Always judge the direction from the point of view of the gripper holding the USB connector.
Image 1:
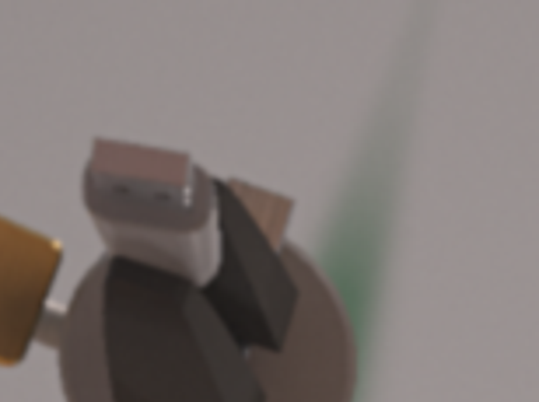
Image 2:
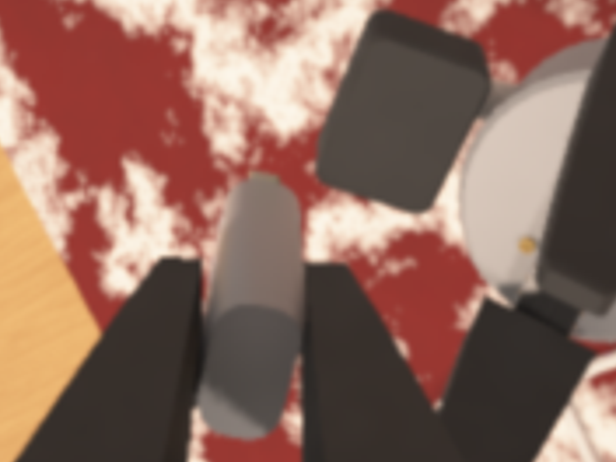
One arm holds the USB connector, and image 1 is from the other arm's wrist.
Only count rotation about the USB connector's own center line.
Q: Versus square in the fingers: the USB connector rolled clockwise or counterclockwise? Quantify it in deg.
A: 10.4° clockwise

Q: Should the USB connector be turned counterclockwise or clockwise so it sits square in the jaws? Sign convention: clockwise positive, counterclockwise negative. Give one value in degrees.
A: -10.4
